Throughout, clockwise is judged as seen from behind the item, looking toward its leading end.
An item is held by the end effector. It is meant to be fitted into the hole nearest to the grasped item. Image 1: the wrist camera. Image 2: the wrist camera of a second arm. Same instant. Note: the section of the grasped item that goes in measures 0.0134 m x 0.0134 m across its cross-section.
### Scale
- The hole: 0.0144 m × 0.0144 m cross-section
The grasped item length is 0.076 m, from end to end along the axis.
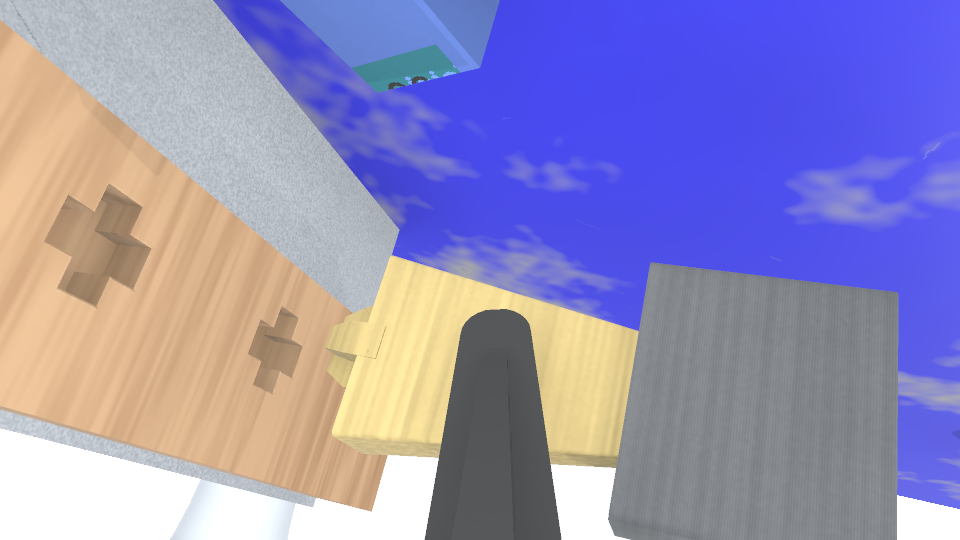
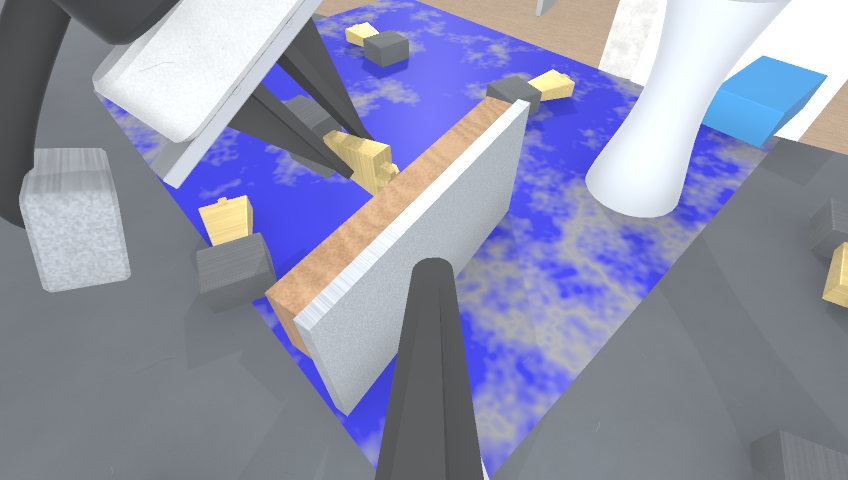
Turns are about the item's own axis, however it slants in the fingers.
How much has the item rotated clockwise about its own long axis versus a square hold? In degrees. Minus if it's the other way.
-24
